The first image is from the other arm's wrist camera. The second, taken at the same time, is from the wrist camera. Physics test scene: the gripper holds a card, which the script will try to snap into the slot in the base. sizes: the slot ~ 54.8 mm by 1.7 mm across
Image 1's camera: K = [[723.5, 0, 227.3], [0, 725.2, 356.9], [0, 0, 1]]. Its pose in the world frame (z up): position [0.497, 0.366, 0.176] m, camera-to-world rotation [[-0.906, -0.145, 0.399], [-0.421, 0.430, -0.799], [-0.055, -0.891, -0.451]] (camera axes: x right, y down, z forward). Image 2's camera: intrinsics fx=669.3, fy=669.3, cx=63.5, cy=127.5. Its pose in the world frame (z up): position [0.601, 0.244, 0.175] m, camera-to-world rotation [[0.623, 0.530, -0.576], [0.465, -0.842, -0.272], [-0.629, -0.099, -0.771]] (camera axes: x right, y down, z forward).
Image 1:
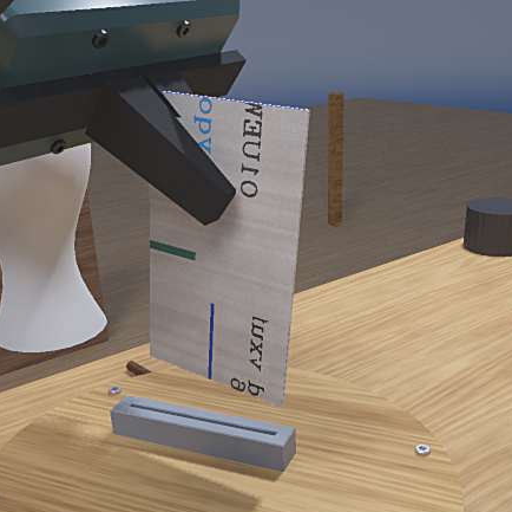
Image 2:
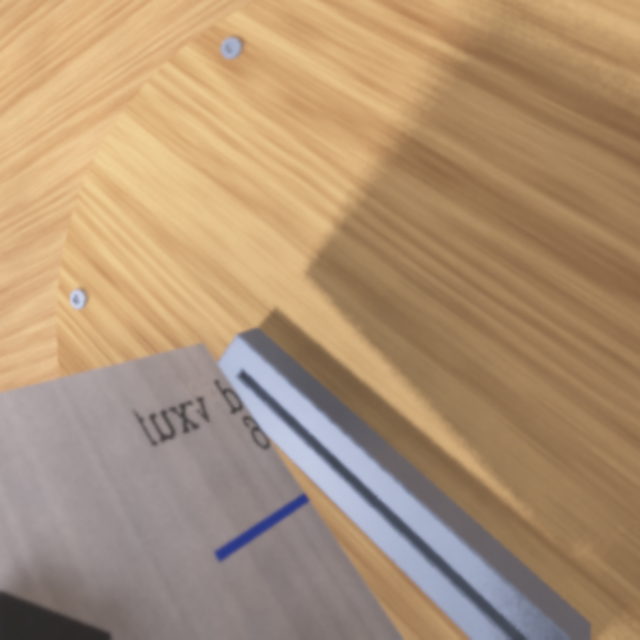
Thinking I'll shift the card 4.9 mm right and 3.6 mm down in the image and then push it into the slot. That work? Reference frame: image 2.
Not yet. Swing the card's rear end 6 degrees right, pivoting on its leading end. Roll it 12 degrees counterclockwise, as seen from its rear end. Then make that move, and guide it straight in.
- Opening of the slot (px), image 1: (199,418)
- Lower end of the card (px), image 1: (212,380)
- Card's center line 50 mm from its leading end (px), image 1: (218,228)
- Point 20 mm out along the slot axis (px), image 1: (194,365)
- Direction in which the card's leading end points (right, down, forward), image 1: [-0.04, 0.90, 0.43]
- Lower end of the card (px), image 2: (302,491)
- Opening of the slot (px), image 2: (364,492)
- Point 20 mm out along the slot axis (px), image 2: (326,535)
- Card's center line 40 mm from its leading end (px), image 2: (145,592)
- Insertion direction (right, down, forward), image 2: [0.63, 0.10, 0.77]
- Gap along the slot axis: 15.6 mm
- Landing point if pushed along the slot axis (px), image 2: (333,463)
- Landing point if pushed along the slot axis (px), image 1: (215,421)
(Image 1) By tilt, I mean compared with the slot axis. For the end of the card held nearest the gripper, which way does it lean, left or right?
right
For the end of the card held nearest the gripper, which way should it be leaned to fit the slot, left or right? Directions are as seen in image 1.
left
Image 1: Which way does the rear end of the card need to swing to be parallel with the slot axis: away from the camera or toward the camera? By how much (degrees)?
Toward, 1 degree
